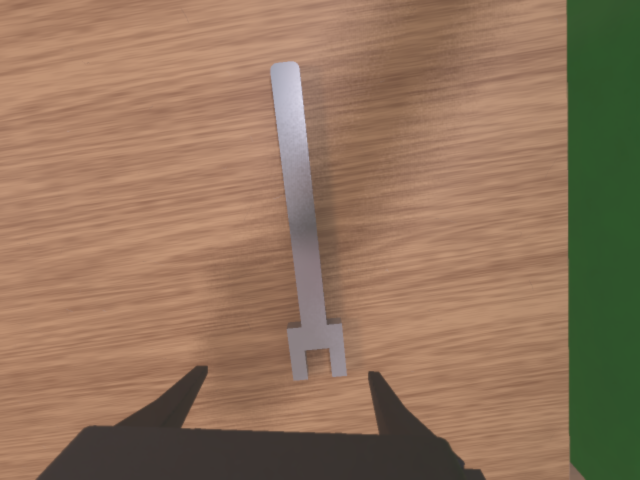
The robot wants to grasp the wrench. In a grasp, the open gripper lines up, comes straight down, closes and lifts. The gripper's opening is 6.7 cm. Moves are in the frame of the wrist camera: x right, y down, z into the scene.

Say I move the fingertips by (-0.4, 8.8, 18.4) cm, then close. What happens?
The fingers miss it, and close on air.
